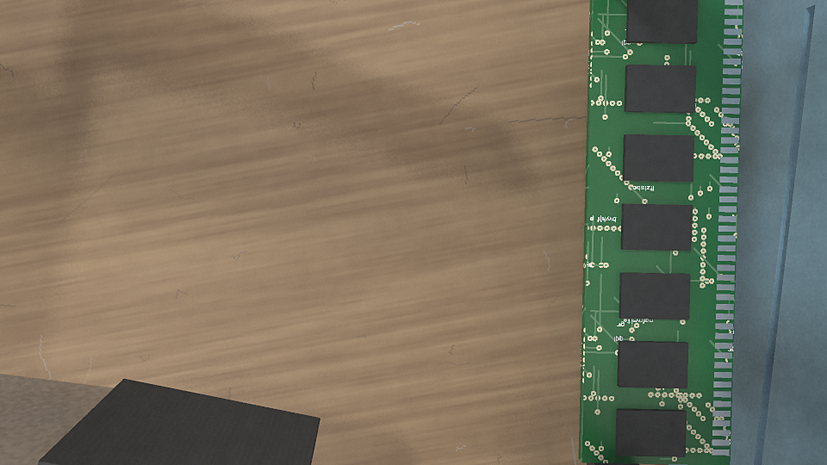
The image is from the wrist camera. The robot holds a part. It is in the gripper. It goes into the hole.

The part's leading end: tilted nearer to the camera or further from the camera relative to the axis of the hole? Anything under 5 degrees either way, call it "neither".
neither

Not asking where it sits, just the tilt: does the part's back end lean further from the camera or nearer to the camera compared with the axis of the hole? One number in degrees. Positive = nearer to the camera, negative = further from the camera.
0

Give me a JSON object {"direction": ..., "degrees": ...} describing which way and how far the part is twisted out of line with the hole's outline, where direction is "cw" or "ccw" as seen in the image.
{"direction": "ccw", "degrees": 7}

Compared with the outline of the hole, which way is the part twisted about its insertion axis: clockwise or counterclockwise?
It's twisted counterclockwise.

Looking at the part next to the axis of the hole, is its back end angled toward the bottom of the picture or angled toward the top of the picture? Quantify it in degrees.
1 degree up

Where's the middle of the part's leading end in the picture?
[735, 225]

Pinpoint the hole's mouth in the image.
[781, 261]

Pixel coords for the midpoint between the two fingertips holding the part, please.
[605, 223]

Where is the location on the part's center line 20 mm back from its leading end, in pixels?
[638, 223]

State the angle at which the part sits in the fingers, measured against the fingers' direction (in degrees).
90

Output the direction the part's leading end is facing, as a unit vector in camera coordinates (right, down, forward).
[1.00, 0.02, 0.00]

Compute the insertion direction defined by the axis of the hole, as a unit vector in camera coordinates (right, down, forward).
[1.00, 0.00, 0.00]

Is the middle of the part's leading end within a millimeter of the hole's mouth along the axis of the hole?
No

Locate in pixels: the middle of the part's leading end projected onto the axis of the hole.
[735, 261]

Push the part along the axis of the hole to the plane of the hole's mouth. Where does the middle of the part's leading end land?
[780, 225]

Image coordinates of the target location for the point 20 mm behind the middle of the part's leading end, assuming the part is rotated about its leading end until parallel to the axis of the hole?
[638, 225]

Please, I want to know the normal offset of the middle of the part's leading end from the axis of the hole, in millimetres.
7.3
